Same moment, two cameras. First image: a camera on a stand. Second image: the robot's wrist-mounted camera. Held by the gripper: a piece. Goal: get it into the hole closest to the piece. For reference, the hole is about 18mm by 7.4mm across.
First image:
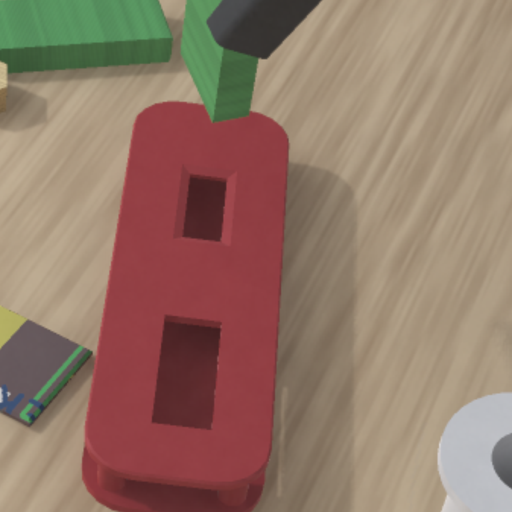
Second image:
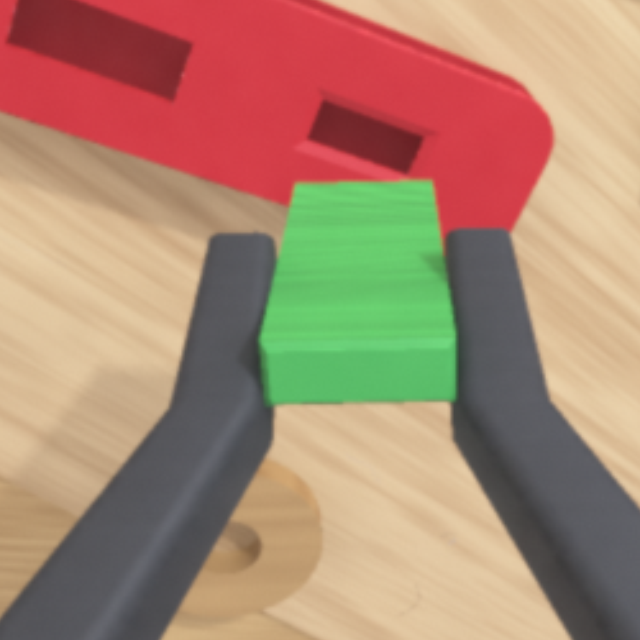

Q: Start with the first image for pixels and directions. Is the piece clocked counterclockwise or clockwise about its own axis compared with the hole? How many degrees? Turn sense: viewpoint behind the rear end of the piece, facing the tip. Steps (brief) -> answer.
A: Across its tip, its midline runs from [199, 89] to [228, 83]
Matched to the hole, that would run from [198, 84] to [229, 88]
So it's rolled about 24° counterclockwise
So: counterclockwise, 24°

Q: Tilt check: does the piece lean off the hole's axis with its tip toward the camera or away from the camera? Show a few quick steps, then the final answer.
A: If it were straight, the piece would be seen about 52° from end-on
It's seen about 44° from end-on
Its rear end leans 52 - 44 = 8° toward the camera, so its tip points away from the camera
So: away

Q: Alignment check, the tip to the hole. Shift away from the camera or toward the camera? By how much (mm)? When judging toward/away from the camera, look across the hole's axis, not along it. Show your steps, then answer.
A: The first image: tip at [213, 86], hole at [205, 204]
The second image: tip at [364, 204], hole at [366, 140]
Let g be the gap along the axis, d the offset away from the first image's camera, and s the offset to the right in the first image
s ≈ -1.5 mm
In the first image it looks 20.6 mm out along the axis: 0.74 g + 0.67 d = 20.6
In the second image it looks -2.6 mm across the axis (right is positive): 0.77 d - 0.64 s = -2.6
Solving: g = 32.0 mm, d = -4.6 mm
So: away, 4.6 mm

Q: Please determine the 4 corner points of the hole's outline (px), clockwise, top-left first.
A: [190, 170], [227, 175], [221, 238], [182, 233]

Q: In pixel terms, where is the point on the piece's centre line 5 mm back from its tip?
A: [216, 66]

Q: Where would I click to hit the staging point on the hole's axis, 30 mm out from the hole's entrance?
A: [223, 80]

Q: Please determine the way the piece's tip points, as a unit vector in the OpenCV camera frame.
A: [-0.11, 0.58, 0.81]

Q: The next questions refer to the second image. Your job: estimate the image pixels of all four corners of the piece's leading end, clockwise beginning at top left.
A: [301, 186], [426, 183], [426, 222], [303, 225]

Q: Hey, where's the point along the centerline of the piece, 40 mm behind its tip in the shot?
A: [359, 364]

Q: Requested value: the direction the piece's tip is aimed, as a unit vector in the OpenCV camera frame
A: [-0.01, -0.42, 0.91]

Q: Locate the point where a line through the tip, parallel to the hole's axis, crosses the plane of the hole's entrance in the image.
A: [343, 121]

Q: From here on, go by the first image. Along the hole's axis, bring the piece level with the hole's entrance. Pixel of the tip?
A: [195, 219]

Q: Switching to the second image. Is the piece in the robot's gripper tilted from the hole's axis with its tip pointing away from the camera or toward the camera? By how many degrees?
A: away, 4°

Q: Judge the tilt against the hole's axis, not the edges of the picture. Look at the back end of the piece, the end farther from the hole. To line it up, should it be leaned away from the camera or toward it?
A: Away
